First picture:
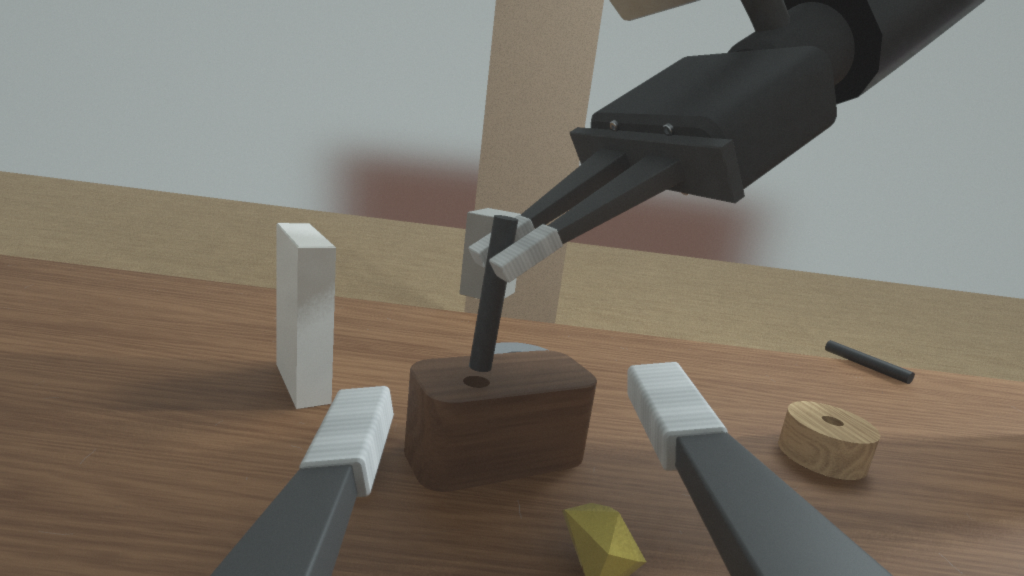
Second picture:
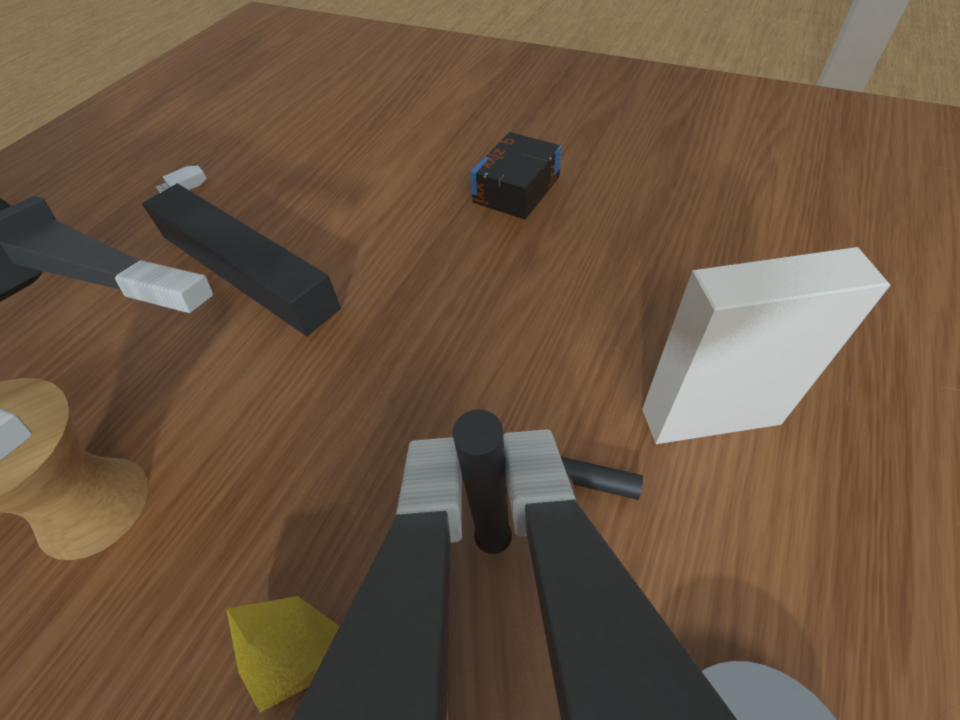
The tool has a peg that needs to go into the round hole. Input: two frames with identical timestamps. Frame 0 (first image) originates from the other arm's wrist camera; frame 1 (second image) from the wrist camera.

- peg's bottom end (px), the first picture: (480, 367)
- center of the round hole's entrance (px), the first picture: (476, 381)
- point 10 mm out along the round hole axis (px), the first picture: (478, 359)
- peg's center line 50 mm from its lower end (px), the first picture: (500, 250)
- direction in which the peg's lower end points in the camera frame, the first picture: [-0.17, 0.94, 0.28]
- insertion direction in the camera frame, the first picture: [-0.12, 0.95, 0.29]
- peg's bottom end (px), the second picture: (492, 530)
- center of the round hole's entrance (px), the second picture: (493, 534)
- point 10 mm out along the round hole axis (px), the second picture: (491, 522)
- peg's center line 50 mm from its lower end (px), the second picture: (481, 459)
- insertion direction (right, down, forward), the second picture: [0.05, 0.60, 0.80]
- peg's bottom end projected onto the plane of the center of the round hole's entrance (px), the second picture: (493, 538)
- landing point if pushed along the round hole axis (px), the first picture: (478, 381)
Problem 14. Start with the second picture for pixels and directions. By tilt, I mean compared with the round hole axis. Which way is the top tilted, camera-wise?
Toward the camera.
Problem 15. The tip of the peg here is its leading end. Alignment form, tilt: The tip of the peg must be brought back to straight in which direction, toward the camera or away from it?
The tip must be brought back 3° toward the camera.
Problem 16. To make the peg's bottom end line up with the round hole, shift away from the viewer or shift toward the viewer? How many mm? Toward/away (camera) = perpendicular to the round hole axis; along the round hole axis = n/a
away, 1 mm
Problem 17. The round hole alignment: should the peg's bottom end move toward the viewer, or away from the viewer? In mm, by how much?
away, 1 mm
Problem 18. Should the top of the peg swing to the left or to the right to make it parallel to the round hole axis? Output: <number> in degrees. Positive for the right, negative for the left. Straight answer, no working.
1
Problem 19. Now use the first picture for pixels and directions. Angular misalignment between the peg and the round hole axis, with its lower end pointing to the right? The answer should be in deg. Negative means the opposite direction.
-3
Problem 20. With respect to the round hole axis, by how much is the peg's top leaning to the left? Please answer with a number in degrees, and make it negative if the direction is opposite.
-3
